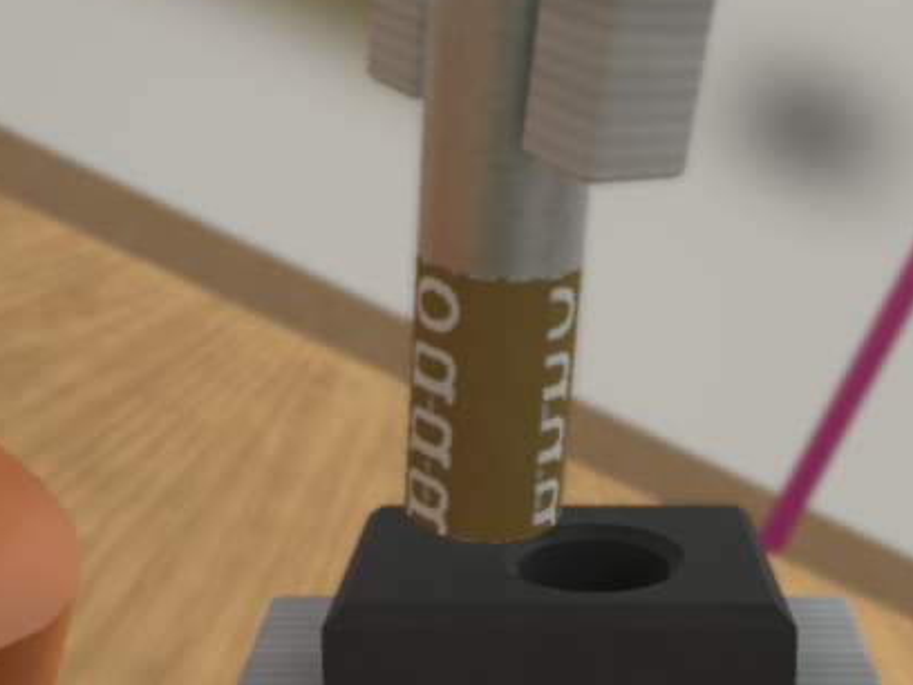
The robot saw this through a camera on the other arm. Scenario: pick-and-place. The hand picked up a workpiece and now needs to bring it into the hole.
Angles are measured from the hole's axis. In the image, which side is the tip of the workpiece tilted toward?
Left

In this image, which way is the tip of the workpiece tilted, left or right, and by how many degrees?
Left, 4 degrees

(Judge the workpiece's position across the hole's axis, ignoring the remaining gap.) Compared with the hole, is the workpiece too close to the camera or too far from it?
Too close

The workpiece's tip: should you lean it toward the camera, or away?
toward

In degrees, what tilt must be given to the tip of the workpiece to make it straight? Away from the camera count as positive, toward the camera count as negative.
-7°

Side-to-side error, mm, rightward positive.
-10.4 mm

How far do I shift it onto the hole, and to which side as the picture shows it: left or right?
10.4 mm to the right
